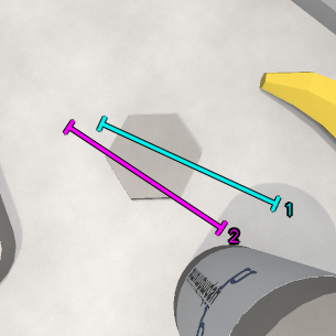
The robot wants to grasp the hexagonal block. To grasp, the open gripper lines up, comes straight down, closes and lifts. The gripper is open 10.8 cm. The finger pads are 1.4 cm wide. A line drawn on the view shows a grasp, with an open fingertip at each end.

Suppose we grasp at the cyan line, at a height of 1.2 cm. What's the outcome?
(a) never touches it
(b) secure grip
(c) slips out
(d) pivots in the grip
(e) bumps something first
b
